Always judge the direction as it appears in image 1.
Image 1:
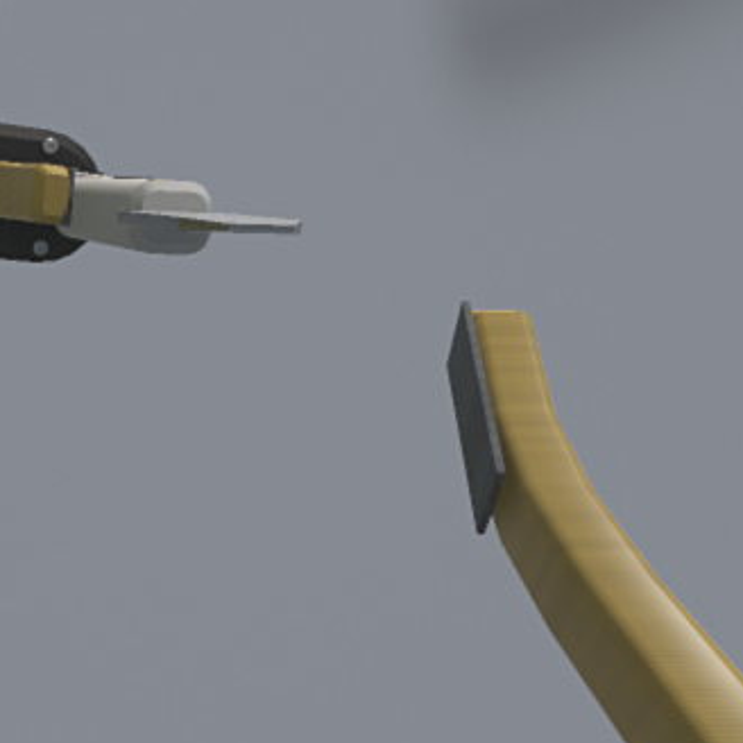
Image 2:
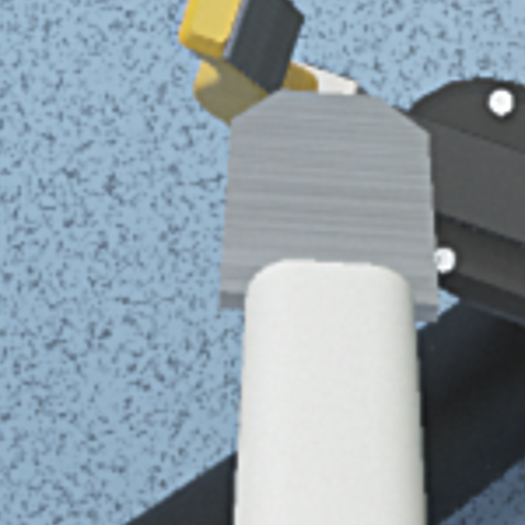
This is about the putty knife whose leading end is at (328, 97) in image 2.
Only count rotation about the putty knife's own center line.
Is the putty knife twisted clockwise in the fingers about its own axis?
No
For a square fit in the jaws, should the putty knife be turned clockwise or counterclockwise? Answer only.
Clockwise
